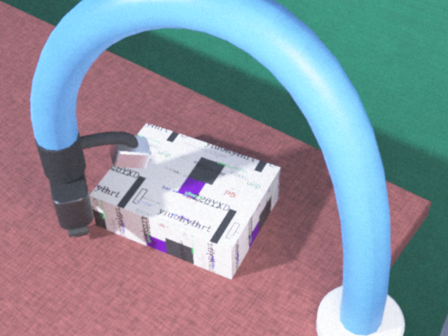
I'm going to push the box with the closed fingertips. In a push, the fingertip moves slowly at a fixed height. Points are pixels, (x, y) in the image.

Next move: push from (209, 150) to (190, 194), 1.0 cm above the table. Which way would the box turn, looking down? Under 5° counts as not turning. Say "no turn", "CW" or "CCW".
no turn
